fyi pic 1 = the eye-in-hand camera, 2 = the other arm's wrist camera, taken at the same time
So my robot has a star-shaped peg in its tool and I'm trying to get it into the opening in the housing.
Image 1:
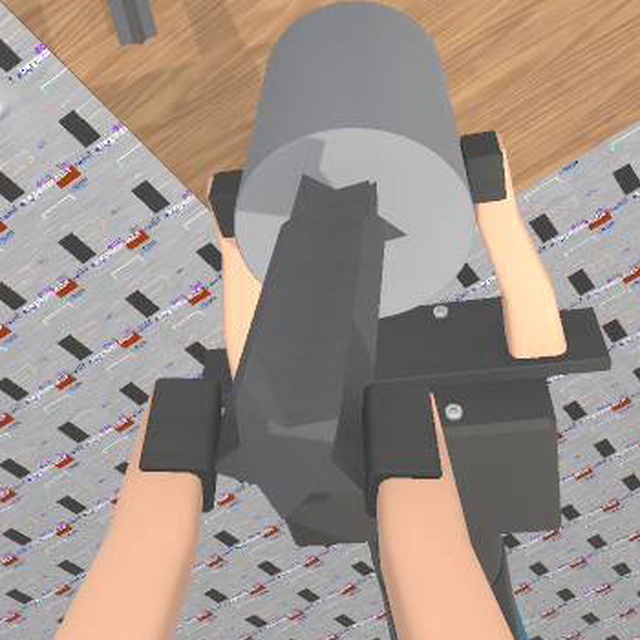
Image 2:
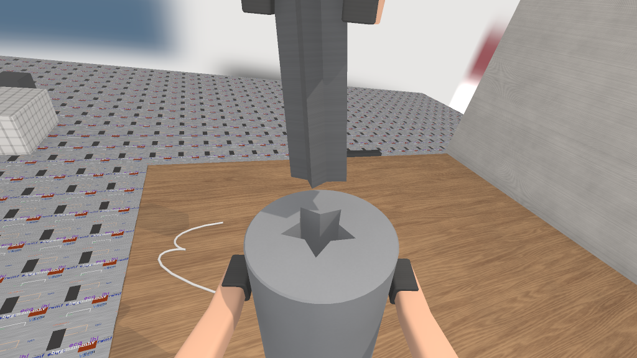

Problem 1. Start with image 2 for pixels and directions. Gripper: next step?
Tilt the star-shaped peg's back end 3 deg right and 6 deg toward the camera, pivoting on its tip. Twist it 11 deg counterclockwise, as seen from its back end. Shift the star-shaped peg 14.9 mm toward the camera. Then push it straight in.
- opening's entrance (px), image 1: [346, 226]
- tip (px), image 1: [333, 216]
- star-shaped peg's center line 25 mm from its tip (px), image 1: [320, 283]
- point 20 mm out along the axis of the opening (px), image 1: [345, 280]
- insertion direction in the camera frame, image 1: [0.07, -0.55, 0.83]
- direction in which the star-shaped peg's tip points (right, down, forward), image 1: [0.15, -0.46, 0.88]
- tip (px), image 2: [320, 175]
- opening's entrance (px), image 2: [318, 227]
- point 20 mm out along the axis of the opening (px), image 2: [319, 186]
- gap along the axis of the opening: 15.7 mm
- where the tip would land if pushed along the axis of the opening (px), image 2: [319, 204]
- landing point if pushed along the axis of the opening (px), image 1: [335, 176]

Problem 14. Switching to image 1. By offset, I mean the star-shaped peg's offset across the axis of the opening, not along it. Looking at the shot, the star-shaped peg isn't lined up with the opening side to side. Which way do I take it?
Right

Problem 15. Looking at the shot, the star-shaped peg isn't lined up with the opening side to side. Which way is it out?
Left

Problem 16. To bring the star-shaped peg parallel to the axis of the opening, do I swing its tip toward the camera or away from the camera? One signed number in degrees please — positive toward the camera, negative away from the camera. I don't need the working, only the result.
6

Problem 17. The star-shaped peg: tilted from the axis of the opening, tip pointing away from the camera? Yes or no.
yes
